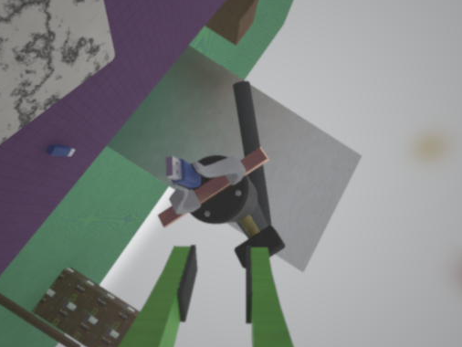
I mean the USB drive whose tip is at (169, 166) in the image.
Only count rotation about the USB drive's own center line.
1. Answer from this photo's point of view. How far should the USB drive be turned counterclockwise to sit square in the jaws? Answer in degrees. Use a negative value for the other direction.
+26
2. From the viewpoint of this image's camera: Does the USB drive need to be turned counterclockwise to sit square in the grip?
Yes
